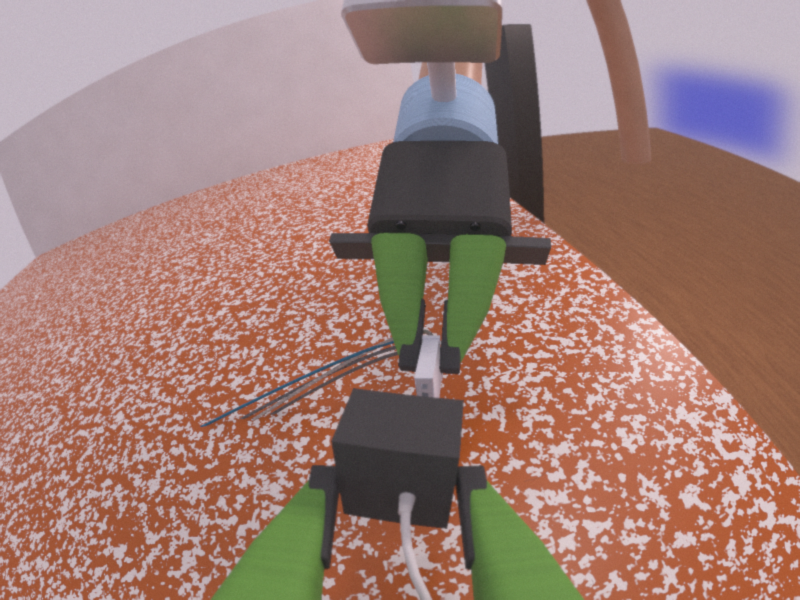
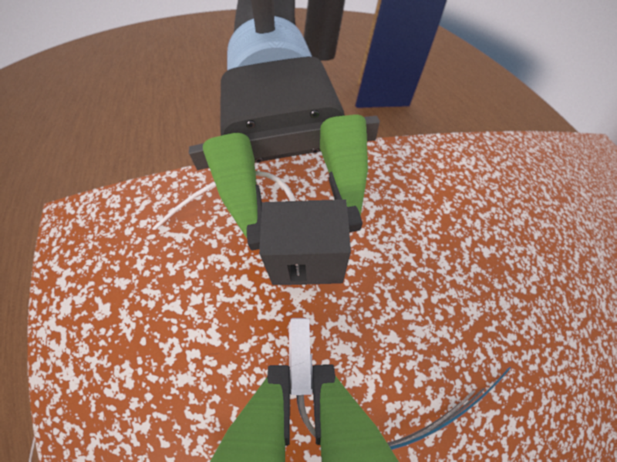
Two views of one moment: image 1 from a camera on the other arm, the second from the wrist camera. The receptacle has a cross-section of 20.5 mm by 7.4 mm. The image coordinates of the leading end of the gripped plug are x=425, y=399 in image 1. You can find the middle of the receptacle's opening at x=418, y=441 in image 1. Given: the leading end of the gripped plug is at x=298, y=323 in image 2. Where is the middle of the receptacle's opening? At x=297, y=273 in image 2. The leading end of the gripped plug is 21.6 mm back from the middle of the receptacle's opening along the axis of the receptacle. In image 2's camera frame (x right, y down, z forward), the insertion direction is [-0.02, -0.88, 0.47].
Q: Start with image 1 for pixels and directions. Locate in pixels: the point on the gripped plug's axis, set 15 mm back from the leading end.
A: x=429, y=375

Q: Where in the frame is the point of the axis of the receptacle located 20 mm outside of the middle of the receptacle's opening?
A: x=425, y=402

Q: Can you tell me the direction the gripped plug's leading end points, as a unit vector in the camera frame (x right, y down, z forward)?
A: [-0.17, 0.45, -0.88]

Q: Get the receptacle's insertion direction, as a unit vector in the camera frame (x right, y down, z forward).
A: [-0.17, 0.45, -0.88]

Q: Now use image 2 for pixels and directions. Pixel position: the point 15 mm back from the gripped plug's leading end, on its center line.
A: x=298, y=360

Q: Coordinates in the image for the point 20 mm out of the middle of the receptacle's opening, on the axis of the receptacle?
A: x=298, y=319

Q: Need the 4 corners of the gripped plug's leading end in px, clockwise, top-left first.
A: x=291, y=318, x=309, y=318, x=304, y=327, x=288, y=327

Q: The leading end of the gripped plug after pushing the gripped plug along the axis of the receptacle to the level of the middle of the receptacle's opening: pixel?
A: x=297, y=273

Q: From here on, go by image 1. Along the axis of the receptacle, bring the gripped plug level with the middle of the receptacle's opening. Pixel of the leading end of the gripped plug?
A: x=418, y=441

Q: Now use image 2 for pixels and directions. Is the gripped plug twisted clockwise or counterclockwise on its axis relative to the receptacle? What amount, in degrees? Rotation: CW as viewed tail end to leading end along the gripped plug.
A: 7 degrees clockwise

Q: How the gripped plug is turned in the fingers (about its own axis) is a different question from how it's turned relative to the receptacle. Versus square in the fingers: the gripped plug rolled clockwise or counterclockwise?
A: Clockwise

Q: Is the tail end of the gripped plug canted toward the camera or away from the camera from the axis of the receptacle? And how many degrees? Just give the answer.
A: 0 degrees

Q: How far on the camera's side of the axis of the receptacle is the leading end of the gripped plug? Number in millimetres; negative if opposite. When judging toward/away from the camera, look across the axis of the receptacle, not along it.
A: 0.0

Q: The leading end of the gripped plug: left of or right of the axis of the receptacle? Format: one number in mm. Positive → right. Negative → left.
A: 0.1

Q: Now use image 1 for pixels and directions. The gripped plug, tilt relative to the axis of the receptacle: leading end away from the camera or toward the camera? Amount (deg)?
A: 0 degrees

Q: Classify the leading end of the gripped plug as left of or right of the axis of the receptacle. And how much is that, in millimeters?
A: 0.1 mm left
